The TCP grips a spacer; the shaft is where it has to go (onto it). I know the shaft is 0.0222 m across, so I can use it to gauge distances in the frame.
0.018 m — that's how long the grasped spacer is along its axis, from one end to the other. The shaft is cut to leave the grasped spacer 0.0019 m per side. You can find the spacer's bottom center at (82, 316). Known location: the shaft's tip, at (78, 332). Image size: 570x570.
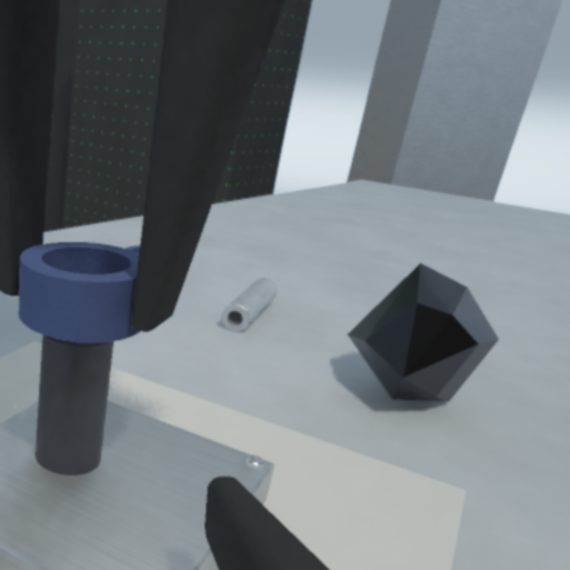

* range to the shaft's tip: 19.7 cm
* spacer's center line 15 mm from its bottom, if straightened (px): (86, 268)
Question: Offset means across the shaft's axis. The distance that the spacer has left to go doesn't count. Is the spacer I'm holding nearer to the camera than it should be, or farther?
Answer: It's nearer than it should be.
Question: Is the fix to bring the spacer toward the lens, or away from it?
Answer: Away from the lens, 2.2 mm.
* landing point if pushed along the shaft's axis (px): (80, 334)
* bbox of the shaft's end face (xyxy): [42, 318, 114, 346]
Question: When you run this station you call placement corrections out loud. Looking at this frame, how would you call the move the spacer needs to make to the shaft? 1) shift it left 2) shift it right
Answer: 1
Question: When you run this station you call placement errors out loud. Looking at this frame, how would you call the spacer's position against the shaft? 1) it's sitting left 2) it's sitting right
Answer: 2
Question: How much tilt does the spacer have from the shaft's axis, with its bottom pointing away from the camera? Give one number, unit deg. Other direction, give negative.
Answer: 1.2
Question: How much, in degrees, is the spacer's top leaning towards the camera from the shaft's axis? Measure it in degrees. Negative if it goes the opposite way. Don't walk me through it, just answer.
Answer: 1.2
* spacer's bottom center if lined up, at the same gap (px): (80, 314)
